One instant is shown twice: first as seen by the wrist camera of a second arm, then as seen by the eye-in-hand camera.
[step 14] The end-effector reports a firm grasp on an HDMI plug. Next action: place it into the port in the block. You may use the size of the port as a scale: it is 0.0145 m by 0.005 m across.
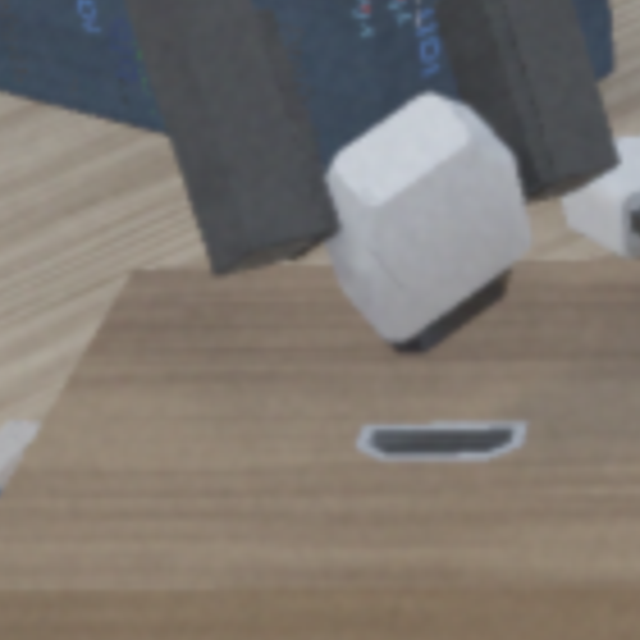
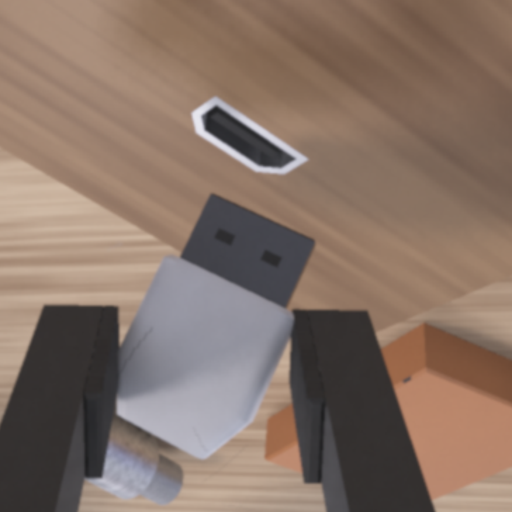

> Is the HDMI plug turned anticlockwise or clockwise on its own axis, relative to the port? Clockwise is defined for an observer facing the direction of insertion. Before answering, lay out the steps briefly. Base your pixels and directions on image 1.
Across its tip, its midline runs from (393,352) to (509,269)
Matched to the port, that would run from (380,310) to (523,311)
So it's rolled about 41° anticlockwise
Answer: Anticlockwise

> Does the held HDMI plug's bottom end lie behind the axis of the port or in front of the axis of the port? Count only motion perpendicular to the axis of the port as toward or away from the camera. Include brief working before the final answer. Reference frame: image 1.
Image 1: tip at (451,311), port at (439,441)
Image 2: tip at (264,218), port at (244,140)
Let g be the gap along the axis, d the offset away from image 1's camera, and s the offset to the right in image 1
s ≈ 2.7 mm
In image 1 it looks 12.3 mm out along the axis: 0.88 g + 0.48 d = 12.3
In image 2 it looks 9.3 mm out along the axis: 0.76 g - 0.58 d + 0.28 s = 9.3
Solving: g = 12.8 mm, d = 2.1 mm
Answer: Behind

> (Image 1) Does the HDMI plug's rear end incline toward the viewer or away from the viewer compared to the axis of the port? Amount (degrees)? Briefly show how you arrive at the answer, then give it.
If it were straight, the HDMI plug would be seen about 64° from end-on
It's seen about 31° from end-on
Its rear end leans 64 - 31 = 33° toward the viewer, so its tip points away from the viewer
Answer: Toward, 33°

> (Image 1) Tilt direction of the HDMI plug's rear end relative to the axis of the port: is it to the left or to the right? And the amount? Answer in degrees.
Left, 5°
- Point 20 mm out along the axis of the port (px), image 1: (415,256)
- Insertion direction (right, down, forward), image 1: [0.07, 0.81, 0.58]
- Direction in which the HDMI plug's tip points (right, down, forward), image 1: [0.09, 0.34, 0.94]
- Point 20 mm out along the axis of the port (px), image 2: (231,267)
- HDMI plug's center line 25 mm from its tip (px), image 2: (174,409)
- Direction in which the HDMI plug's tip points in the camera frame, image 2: [0.44, -0.88, 0.19]
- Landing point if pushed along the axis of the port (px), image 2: (270,139)
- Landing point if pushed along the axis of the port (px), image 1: (466,428)
